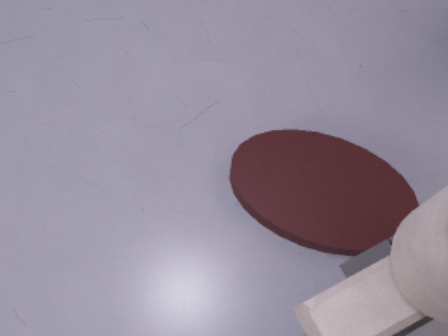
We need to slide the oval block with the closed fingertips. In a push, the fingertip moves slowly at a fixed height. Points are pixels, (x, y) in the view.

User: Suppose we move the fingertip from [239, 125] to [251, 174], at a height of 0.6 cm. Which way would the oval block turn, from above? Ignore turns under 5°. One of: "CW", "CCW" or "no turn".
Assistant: CCW

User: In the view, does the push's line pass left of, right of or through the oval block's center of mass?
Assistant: Left of it

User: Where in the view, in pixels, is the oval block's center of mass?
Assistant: [321, 192]
